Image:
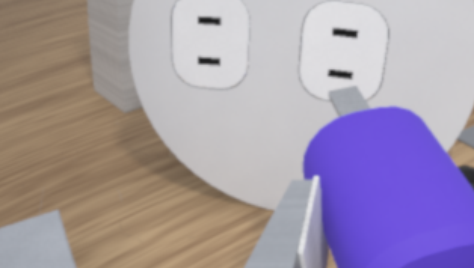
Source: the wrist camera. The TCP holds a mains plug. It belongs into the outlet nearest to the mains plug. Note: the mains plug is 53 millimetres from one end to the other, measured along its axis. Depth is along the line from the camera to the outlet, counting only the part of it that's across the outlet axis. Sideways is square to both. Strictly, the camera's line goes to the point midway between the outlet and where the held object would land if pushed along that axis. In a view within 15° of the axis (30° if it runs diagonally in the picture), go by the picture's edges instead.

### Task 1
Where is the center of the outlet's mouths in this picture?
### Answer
(342, 53)
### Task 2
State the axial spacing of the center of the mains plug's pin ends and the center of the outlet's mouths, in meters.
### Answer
0.0398
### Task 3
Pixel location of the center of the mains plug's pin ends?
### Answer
(343, 114)
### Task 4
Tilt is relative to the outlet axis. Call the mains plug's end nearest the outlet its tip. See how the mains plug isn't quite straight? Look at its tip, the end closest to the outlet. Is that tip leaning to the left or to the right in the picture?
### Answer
Left
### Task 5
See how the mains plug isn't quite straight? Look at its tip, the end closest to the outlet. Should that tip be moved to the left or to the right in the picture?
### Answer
Right
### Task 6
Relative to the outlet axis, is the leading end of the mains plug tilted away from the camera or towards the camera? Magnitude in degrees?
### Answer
1° towards
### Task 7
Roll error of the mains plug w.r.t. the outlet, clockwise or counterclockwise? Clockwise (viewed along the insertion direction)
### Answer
Counterclockwise
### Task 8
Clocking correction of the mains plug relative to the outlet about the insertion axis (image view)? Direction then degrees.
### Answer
CW 10 deg
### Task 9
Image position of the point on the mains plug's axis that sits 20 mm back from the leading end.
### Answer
(371, 167)
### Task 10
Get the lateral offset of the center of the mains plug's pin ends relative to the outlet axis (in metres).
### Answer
0.0054
